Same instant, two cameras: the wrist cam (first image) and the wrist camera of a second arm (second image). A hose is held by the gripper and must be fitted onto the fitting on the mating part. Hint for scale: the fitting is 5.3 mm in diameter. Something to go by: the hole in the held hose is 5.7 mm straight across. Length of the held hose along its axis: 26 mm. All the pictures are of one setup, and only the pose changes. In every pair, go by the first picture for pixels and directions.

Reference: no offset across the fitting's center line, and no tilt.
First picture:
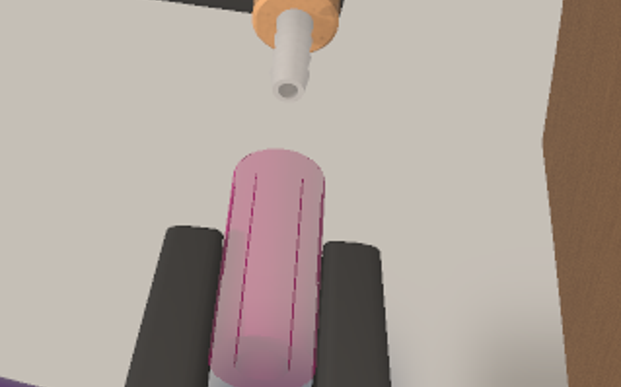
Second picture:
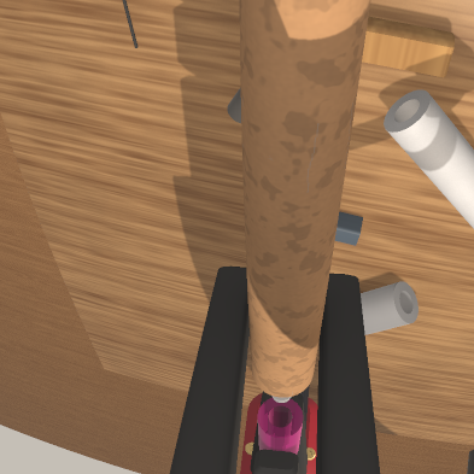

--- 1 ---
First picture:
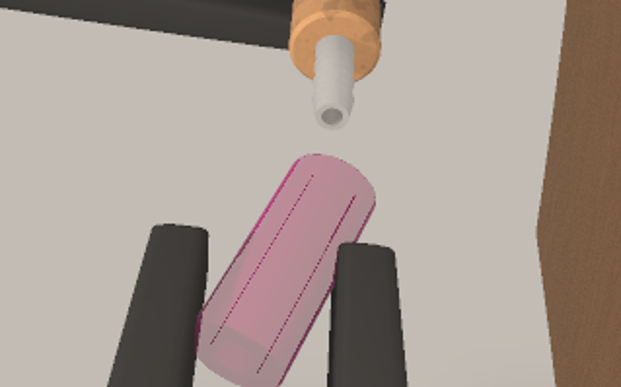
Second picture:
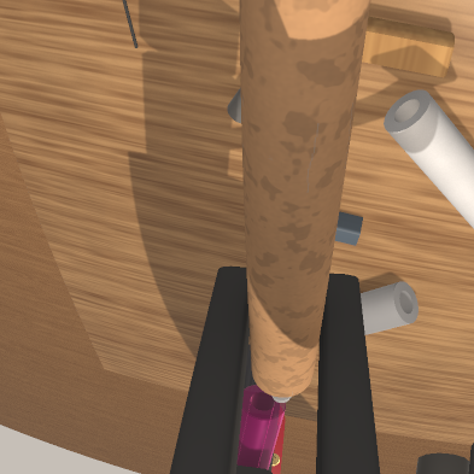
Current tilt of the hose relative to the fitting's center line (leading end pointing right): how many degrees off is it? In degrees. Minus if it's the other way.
21
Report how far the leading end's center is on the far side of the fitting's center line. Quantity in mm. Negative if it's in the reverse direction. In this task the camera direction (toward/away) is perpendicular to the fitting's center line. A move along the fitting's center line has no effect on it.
4.3
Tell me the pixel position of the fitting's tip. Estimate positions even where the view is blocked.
[332, 116]
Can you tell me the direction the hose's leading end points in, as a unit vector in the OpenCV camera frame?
[0.36, -0.53, 0.77]

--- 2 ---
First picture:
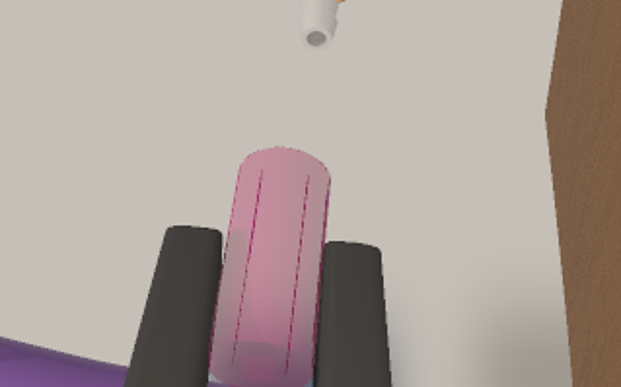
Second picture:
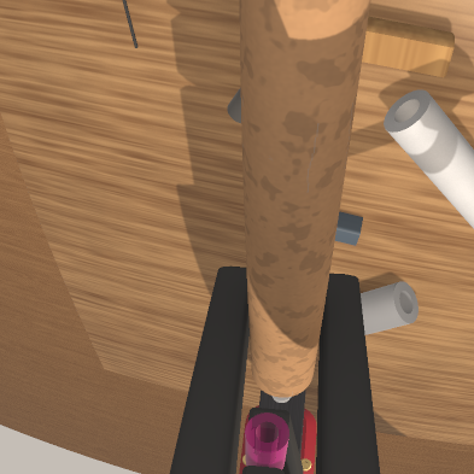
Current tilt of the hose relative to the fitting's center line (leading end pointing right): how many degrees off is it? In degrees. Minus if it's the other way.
2
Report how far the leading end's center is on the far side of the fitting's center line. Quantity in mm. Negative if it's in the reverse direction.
2.9
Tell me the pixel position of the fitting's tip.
[316, 38]
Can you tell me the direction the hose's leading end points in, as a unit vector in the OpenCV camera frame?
[0.05, -0.61, 0.79]

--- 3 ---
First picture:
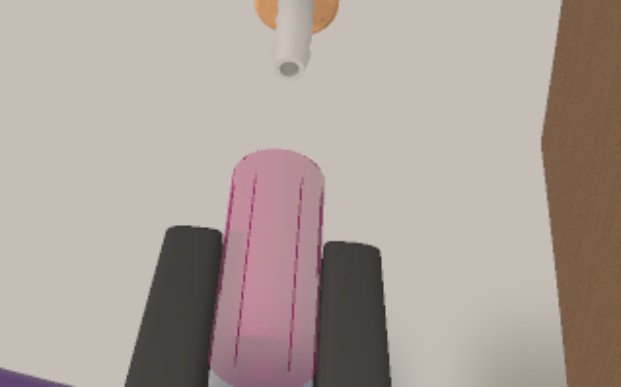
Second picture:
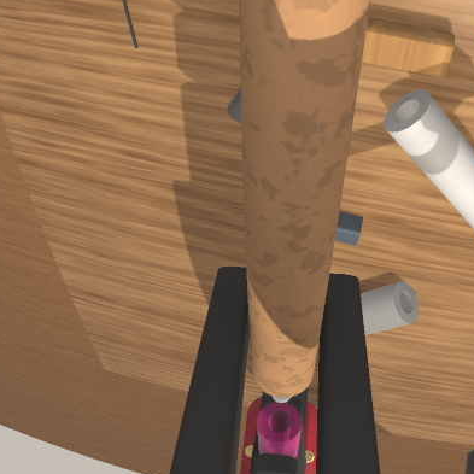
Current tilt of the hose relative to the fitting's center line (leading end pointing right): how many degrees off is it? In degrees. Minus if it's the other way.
0
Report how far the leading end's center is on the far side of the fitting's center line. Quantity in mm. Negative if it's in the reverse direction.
0.2
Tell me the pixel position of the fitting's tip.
[289, 69]
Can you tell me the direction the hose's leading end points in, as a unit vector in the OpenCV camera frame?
[0.01, -0.57, 0.82]
